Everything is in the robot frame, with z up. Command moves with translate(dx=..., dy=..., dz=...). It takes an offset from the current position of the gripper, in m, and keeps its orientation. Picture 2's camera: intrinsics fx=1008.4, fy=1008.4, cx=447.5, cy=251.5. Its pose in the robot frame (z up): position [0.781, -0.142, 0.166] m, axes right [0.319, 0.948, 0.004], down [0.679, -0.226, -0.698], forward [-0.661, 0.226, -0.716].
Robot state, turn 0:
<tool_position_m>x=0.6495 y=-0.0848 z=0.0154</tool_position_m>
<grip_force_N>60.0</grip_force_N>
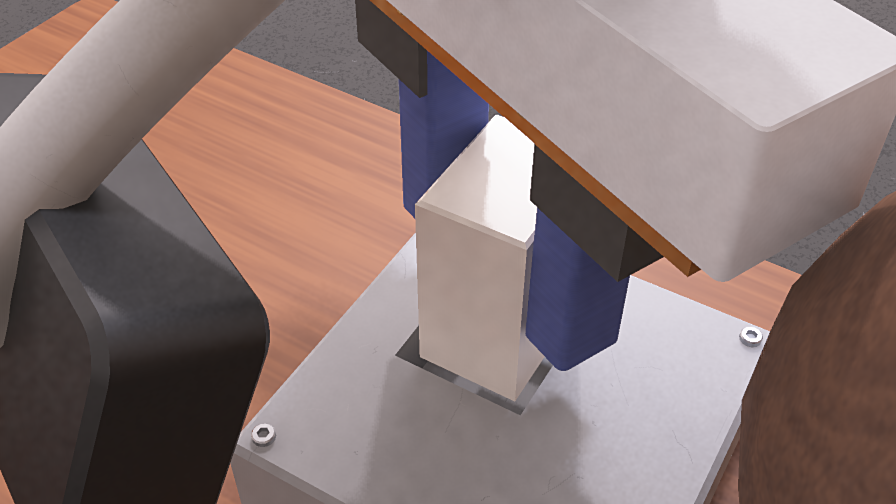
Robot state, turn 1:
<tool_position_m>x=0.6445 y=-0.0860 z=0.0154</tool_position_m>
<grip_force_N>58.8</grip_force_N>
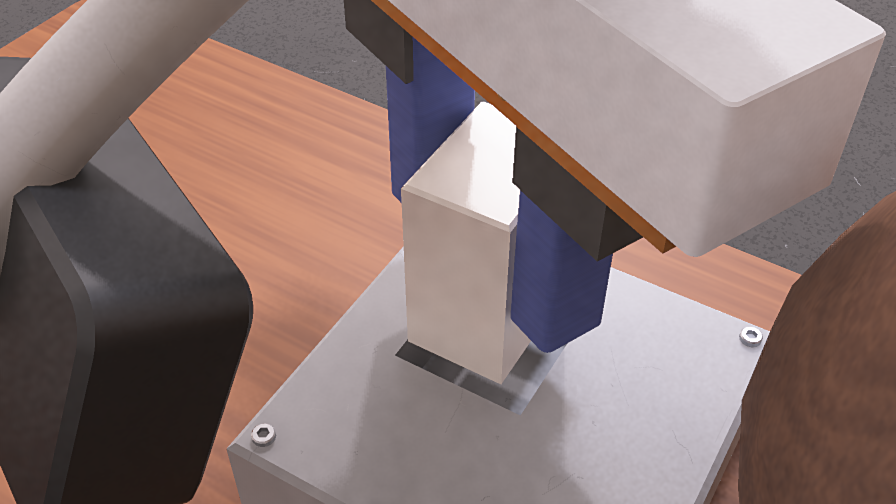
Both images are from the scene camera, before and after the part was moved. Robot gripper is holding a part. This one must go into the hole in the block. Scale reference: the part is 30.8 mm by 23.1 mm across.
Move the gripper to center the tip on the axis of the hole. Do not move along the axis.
translate(dx=0.0025, dy=0.0017, dz=0.0000)
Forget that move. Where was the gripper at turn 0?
x=0.6495 y=-0.0848 z=0.0154
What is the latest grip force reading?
58.8 N
